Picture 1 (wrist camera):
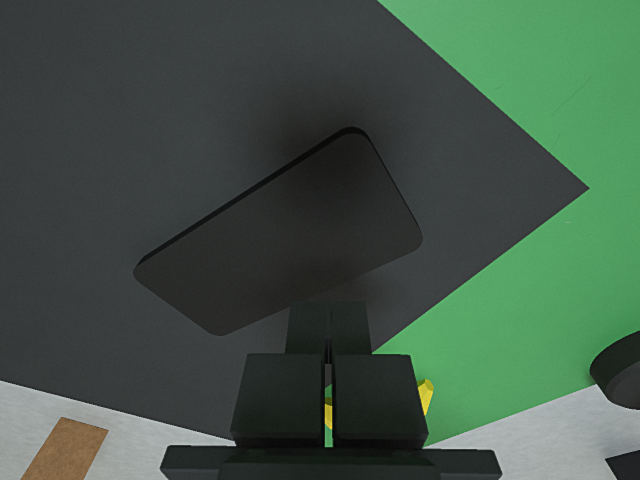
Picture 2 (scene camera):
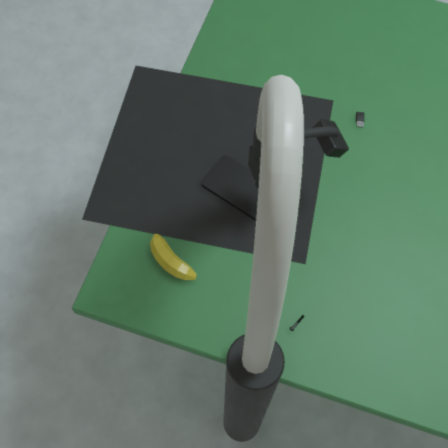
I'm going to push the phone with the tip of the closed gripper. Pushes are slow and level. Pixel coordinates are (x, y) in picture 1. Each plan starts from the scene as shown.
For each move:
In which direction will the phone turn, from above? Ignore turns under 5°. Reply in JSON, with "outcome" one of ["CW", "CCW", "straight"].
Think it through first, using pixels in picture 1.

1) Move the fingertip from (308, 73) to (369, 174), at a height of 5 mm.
Center of mass: (271, 254)
Looking along the push, its line passes 70 mm left of the center of mass.
Pushing on the left turns it clockwise.
Answer: {"outcome": "CW"}

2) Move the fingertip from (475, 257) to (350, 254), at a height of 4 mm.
Center of mass: (271, 254)
Looking along the push, its line passes 2 mm right of the center of mass.
The fingertip meets that side 55° from head-on, so it slides along it, and the force ends up right of the center of mass.
That turns it counterclockwise.
Answer: {"outcome": "CCW"}

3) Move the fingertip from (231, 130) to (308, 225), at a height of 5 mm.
Center of mass: (271, 254)
Looking along the push, its line passes 29 mm left of the center of mass.
Pushing on the left turns it clockwise.
Answer: {"outcome": "CW"}
